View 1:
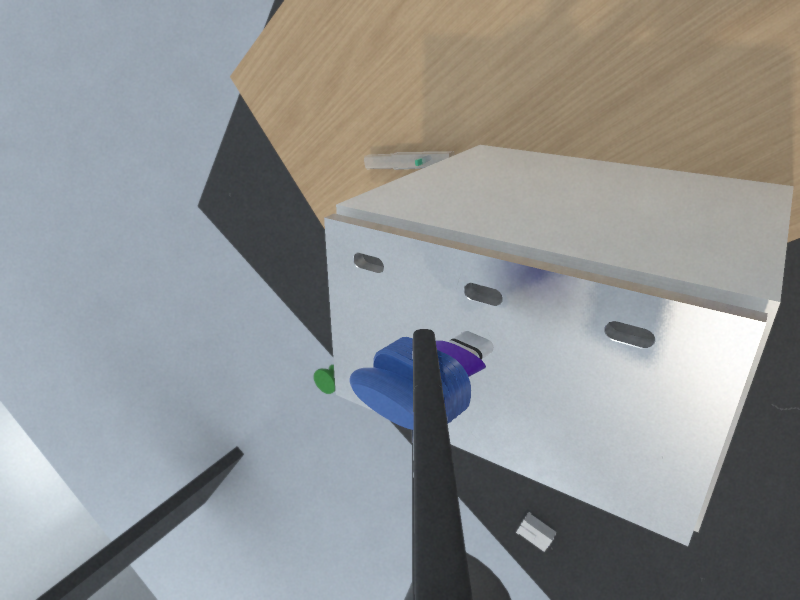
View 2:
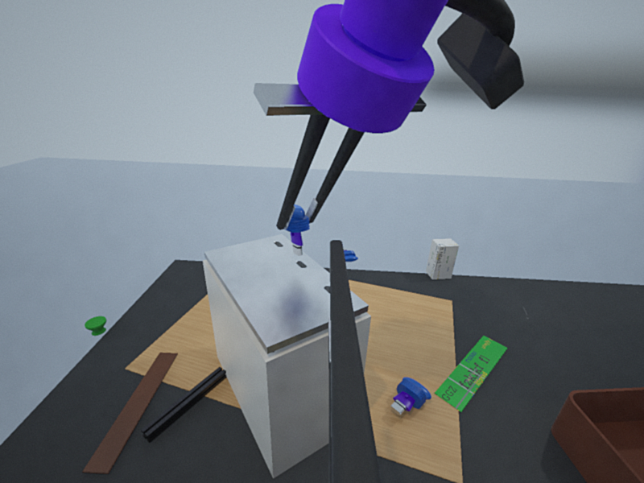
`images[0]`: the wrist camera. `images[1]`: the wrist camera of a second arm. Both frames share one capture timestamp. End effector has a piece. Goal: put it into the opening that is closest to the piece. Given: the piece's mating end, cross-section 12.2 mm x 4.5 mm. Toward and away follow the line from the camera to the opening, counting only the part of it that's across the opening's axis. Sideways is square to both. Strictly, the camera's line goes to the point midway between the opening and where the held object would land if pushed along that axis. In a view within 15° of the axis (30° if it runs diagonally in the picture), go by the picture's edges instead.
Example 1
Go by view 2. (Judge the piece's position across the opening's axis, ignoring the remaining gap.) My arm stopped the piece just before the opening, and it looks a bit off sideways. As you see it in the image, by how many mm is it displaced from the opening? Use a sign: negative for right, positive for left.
+3.1 mm

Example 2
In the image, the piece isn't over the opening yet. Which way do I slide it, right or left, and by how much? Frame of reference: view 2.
Right, 3.1 mm

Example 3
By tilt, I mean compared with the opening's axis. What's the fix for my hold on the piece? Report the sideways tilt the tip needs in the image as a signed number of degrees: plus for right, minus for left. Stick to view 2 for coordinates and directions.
-5°

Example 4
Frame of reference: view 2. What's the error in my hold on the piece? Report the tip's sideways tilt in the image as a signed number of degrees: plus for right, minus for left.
5°

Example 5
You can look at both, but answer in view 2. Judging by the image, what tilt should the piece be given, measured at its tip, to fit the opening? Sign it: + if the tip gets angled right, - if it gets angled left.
-5°

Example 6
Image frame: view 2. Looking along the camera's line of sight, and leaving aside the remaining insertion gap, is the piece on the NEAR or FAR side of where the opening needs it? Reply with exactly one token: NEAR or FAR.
NEAR

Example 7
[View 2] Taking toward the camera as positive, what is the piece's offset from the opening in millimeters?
9.5 mm

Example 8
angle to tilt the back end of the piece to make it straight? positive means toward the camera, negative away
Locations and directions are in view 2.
+8°

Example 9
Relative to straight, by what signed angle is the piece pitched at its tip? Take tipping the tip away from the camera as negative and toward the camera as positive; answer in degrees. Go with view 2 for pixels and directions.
+8°
